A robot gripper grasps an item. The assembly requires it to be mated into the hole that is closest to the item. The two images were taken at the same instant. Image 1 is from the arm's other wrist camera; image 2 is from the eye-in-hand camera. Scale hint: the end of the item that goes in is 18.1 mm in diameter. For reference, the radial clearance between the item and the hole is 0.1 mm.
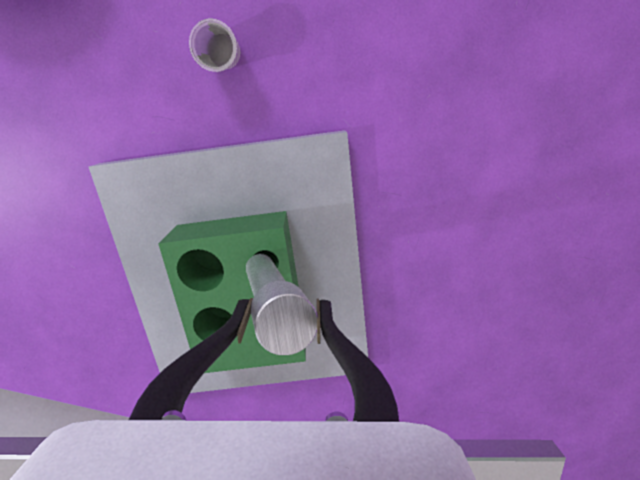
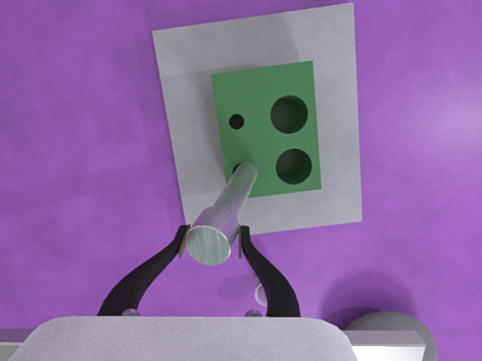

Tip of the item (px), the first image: [259, 267]
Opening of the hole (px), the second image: [243, 173]
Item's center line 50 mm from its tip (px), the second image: [232, 199]

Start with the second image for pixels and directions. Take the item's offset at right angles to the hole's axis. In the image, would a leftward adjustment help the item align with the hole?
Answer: Yes

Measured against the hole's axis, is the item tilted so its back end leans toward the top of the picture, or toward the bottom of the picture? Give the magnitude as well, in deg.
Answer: Down, 12°

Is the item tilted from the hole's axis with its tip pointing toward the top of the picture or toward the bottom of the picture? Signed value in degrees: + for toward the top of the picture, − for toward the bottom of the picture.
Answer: +12
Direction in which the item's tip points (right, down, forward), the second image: [0.22, -0.40, 0.89]
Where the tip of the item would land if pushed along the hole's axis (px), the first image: [260, 264]

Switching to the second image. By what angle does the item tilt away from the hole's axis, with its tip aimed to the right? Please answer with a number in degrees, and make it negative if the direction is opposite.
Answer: +13

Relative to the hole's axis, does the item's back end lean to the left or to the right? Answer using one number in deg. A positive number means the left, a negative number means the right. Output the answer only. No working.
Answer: +13
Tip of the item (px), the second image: [246, 172]
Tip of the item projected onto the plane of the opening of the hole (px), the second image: [246, 171]

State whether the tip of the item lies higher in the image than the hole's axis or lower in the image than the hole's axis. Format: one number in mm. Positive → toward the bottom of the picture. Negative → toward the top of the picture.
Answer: -1.5
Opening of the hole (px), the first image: [265, 262]

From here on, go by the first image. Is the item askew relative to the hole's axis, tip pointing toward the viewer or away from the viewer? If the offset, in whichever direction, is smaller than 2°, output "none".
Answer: Away

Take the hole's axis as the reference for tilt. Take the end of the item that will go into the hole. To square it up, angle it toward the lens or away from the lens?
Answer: Toward the lens
